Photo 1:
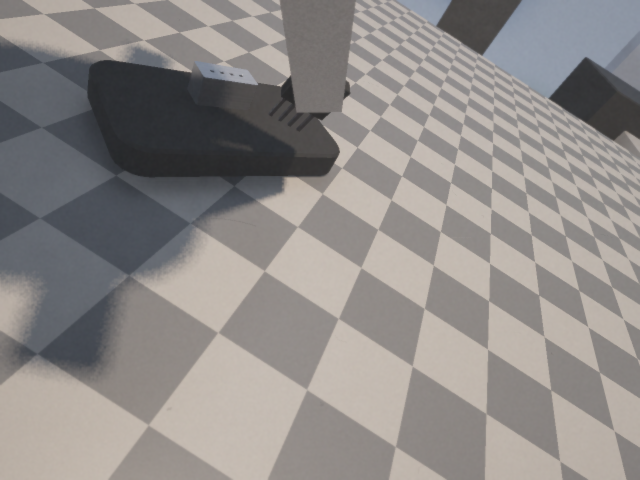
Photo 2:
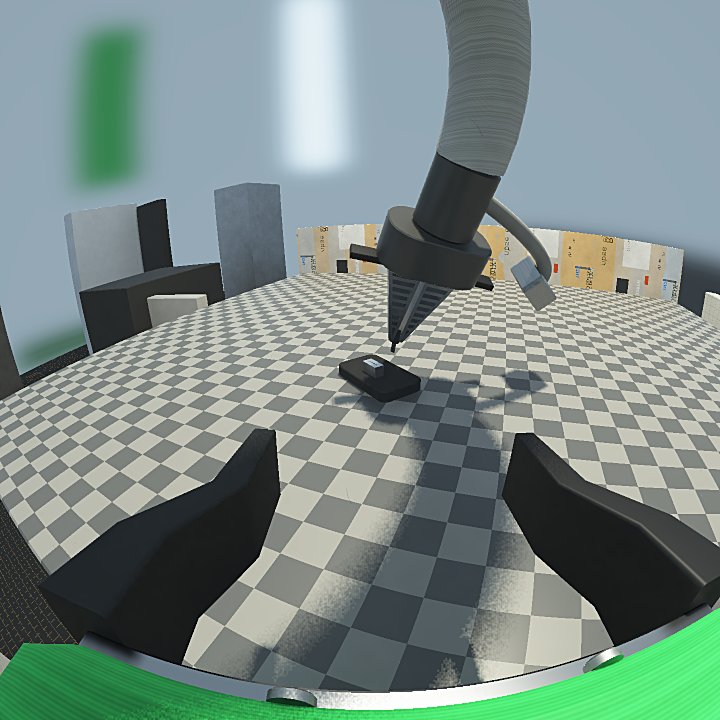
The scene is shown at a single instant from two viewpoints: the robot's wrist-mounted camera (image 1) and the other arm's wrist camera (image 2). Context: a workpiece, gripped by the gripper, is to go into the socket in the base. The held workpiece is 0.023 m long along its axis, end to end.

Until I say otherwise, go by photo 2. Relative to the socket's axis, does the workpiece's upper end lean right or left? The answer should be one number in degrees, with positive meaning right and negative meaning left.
+12
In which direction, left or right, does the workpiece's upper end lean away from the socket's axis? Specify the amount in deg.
Right, 12°
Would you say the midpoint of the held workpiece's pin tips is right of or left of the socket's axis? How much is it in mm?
Right, 18.3 mm
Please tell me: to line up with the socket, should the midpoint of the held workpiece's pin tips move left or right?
Left
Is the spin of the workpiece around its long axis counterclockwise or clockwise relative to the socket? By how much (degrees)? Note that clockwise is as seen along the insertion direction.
Clockwise, 23°
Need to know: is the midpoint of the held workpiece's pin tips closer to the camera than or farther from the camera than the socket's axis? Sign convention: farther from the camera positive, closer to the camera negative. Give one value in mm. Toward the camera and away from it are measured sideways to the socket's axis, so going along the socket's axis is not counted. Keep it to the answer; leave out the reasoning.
+22.1
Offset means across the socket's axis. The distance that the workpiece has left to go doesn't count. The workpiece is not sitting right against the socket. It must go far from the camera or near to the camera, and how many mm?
Near to the camera, by 22.1 mm.
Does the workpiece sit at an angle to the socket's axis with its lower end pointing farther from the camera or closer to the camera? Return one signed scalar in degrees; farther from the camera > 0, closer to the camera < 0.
-15
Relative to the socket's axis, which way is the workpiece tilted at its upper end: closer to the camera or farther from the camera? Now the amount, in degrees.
Farther, 15°
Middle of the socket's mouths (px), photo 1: x=227, y=73
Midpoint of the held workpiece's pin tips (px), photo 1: x=284, y=122
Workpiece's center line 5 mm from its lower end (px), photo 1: x=293, y=112
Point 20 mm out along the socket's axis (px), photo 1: x=246, y=13
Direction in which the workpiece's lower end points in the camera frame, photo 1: [-0.62, 0.40, 0.68]
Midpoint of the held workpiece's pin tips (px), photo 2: x=392, y=352
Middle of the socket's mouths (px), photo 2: x=373, y=363
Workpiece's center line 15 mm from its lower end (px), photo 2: x=395, y=336
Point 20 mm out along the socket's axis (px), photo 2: x=372, y=342
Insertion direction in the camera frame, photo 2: [0.05, 0.92, 0.38]
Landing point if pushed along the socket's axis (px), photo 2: x=392, y=353
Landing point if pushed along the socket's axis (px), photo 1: x=282, y=126
